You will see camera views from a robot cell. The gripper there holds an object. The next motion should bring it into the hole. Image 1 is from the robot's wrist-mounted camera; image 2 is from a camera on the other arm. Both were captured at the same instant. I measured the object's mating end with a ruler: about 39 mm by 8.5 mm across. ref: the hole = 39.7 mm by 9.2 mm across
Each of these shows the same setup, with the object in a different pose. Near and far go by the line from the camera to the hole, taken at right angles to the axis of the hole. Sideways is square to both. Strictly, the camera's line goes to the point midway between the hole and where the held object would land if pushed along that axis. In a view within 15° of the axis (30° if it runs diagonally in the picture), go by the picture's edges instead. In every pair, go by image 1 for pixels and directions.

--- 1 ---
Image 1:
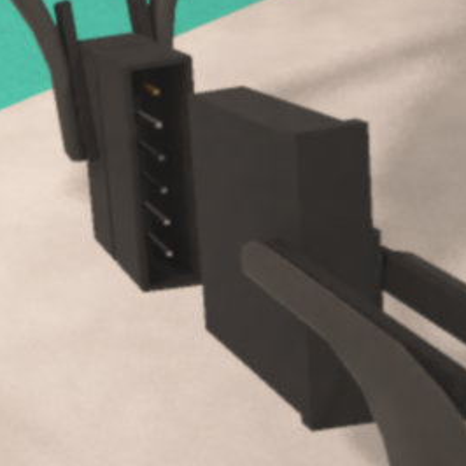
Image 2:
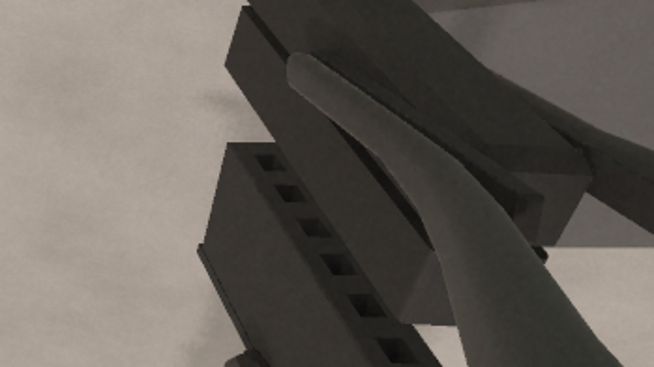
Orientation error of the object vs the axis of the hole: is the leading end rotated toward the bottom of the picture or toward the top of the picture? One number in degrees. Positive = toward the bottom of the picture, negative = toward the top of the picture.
3

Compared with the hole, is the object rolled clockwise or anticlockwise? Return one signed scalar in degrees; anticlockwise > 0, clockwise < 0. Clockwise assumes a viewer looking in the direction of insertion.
0

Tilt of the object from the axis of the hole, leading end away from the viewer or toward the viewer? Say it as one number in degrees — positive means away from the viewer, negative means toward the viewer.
-2
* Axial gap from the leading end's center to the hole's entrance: 13.4 mm

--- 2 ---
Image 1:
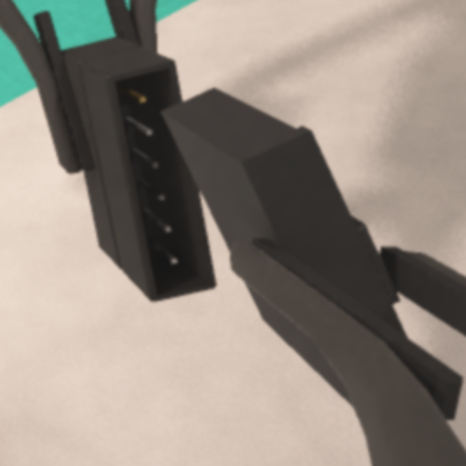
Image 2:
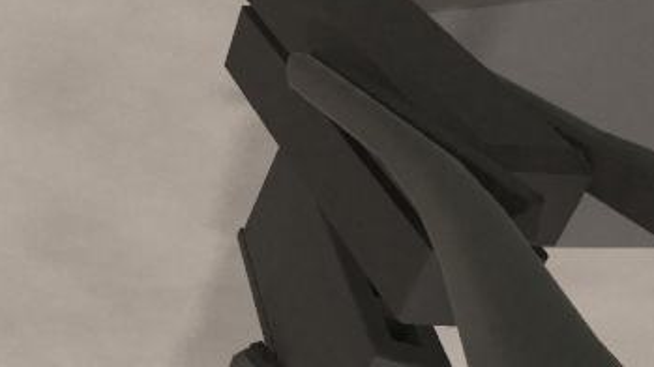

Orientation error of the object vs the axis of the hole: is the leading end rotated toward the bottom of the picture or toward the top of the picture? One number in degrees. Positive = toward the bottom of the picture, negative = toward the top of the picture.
-2

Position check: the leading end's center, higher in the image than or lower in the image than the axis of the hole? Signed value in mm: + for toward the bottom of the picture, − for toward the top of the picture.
-4.1

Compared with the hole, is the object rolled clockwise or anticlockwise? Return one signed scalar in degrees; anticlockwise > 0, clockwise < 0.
14

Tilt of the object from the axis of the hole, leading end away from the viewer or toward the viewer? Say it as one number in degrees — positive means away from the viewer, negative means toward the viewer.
2
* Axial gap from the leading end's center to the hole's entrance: 10.9 mm

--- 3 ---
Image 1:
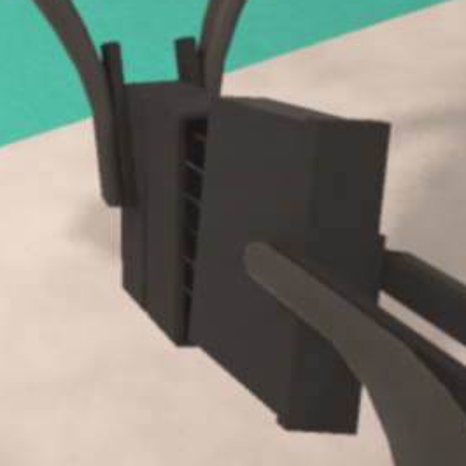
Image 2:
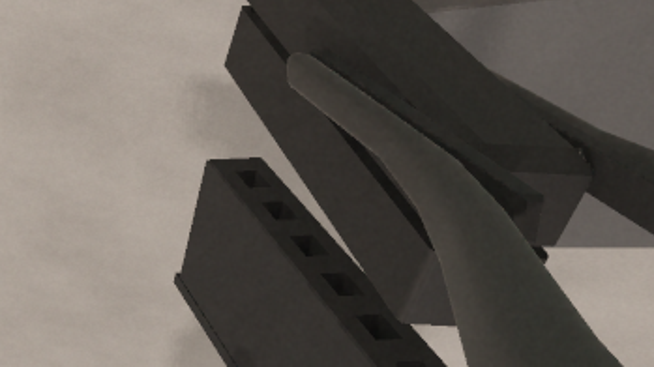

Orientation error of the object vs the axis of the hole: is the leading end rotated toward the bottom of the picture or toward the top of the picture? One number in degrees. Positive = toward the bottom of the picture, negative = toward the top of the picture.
4

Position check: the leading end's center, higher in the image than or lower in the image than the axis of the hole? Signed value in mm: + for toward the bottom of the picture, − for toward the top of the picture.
-2.9

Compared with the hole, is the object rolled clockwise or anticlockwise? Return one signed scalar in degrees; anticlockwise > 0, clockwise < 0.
-7
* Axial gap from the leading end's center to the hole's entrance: 9.1 mm

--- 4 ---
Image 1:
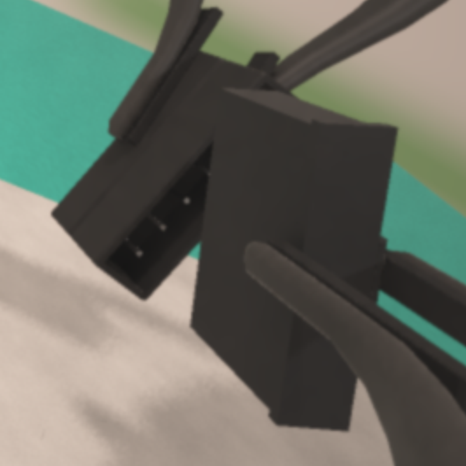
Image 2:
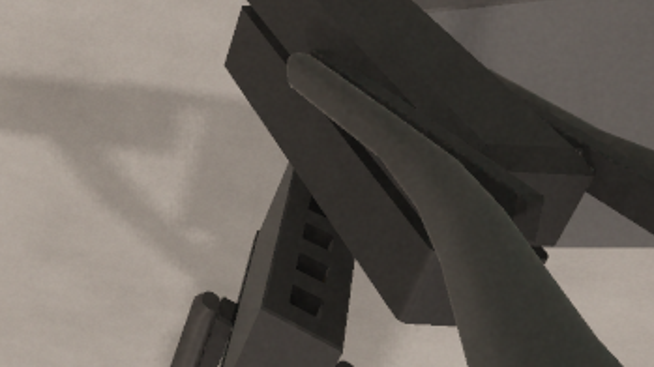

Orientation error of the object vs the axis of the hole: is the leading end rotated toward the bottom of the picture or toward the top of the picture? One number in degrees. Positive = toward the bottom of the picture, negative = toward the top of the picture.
0

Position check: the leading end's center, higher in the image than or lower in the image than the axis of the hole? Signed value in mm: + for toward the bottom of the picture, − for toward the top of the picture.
0.2

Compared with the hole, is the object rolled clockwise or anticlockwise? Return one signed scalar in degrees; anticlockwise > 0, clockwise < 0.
34

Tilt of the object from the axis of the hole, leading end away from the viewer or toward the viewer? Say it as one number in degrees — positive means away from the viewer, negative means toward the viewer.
2
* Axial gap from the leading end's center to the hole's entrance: 8.6 mm
